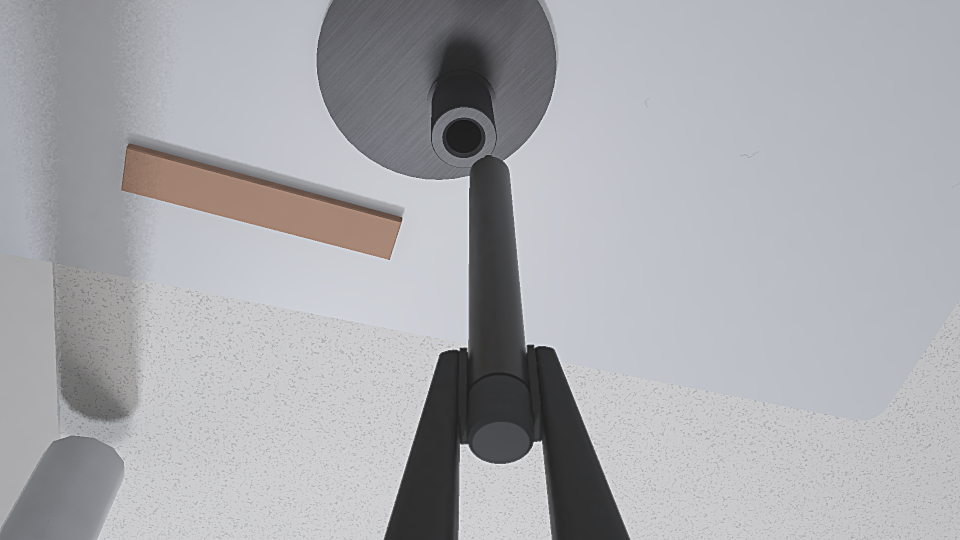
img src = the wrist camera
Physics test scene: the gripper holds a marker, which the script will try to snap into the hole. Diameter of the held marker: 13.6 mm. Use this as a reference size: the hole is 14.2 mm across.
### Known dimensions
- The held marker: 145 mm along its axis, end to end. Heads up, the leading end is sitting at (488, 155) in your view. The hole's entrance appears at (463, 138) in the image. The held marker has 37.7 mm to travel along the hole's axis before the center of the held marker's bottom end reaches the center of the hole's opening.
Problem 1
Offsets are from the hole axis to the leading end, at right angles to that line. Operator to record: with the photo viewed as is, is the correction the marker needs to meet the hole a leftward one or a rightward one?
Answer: Leftward

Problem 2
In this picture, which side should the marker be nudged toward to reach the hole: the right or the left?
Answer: It should be nudged toward the left.

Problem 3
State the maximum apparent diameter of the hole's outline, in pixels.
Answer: 36 px

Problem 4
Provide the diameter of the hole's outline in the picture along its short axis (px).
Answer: 33 px

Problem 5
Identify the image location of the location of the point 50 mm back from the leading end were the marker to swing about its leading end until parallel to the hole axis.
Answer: (497, 222)

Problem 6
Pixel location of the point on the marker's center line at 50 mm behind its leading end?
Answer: (491, 222)

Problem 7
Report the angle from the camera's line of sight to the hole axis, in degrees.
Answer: 22°

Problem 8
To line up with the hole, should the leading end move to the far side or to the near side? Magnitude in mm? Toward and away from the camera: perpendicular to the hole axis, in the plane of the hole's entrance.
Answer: Far side, 8.1 mm

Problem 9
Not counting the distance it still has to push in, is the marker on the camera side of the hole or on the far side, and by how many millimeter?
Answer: On the camera side, 8.1 mm.

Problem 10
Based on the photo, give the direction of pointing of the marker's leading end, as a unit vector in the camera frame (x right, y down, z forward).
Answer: [-0.01, -0.52, 0.85]

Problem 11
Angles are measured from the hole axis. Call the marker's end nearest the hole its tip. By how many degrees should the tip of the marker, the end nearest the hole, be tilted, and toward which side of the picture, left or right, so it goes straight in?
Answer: 2° to the left

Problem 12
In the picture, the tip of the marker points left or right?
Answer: right

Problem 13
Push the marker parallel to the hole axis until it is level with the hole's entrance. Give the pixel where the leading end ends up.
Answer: (483, 116)

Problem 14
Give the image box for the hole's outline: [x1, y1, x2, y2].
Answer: [446, 121, 481, 154]
